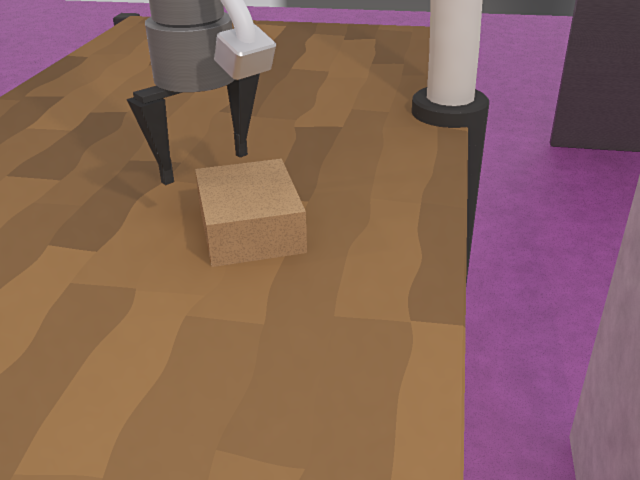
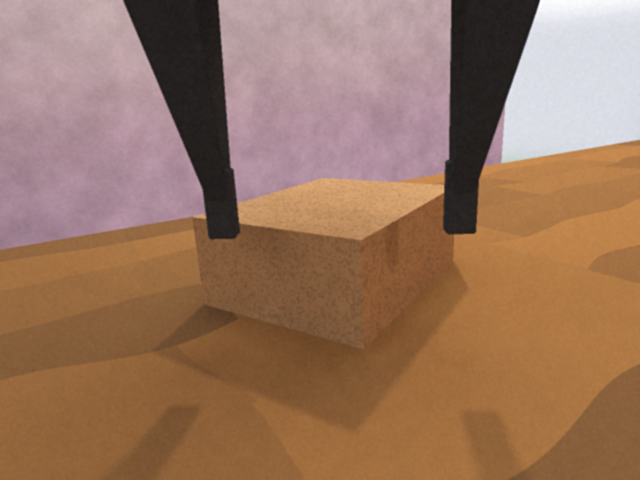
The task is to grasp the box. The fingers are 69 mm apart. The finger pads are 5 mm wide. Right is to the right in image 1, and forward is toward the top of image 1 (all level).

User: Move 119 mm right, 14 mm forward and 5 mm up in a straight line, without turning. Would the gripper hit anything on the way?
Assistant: No.
